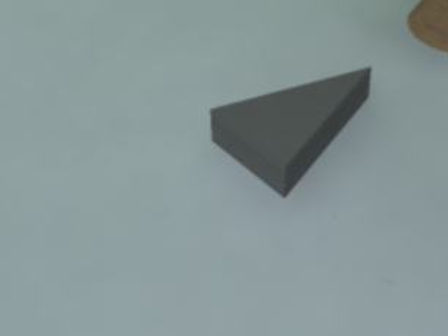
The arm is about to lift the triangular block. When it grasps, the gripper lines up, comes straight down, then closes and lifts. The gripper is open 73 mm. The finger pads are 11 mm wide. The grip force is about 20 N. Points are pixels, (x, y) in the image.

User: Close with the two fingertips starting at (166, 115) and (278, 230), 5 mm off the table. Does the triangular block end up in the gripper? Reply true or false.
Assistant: false
